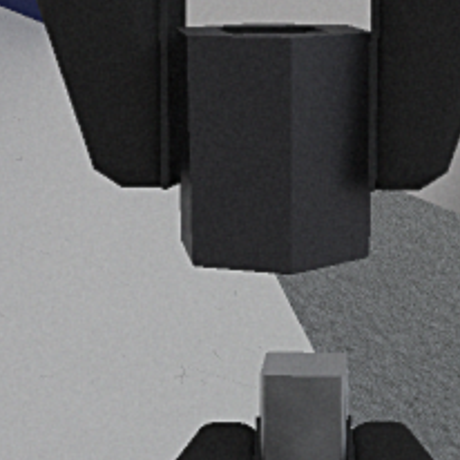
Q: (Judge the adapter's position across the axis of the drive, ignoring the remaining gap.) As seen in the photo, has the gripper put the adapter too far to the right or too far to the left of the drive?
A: It has put it too far to the left.
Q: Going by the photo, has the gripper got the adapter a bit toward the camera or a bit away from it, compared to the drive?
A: A bit toward the camera, 8.9 mm.
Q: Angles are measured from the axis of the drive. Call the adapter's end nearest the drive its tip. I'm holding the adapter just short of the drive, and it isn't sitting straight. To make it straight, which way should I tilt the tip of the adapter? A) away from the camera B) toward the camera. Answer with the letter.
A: B
